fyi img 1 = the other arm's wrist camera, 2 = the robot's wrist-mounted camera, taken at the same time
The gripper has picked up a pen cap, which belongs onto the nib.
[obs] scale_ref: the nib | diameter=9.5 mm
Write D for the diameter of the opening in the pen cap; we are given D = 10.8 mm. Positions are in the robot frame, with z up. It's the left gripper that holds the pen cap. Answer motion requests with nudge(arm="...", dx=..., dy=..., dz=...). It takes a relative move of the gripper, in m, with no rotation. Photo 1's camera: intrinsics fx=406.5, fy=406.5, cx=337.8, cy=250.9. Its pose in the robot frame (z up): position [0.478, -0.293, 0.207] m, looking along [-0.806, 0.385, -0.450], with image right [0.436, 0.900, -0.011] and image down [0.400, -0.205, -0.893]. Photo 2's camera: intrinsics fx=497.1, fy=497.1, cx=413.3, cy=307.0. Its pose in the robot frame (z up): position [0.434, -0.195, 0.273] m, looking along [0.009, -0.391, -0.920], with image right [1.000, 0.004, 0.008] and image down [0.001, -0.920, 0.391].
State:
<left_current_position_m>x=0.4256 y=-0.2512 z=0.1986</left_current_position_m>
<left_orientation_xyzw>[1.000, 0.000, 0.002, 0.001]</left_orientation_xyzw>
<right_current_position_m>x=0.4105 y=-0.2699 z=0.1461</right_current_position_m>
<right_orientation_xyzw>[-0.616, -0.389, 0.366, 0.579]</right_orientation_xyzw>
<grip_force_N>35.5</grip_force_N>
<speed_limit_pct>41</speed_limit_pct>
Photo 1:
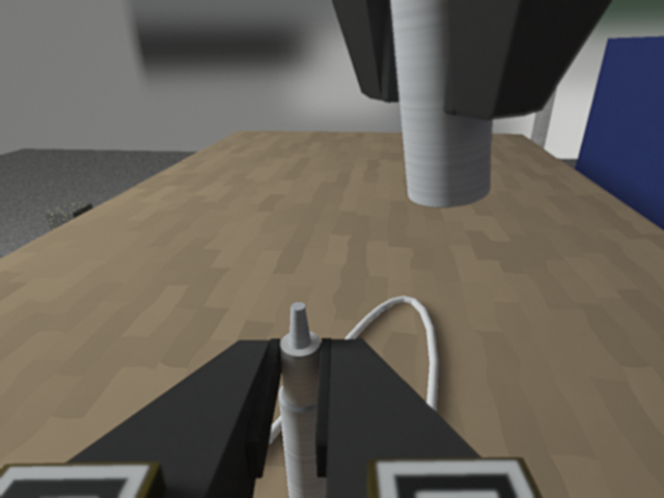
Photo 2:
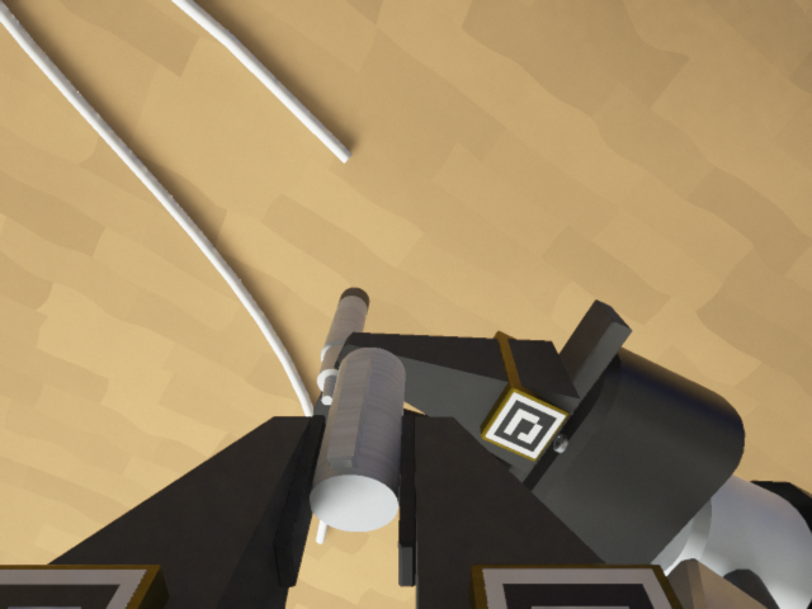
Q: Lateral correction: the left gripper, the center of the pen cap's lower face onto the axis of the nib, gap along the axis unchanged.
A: nudge(arm="left", dx=-0.0147, dy=-0.0234, dz=0.0000)
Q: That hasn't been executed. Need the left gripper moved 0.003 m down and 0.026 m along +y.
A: nudge(arm="left", dx=0.0000, dy=0.0260, dz=-0.0030)
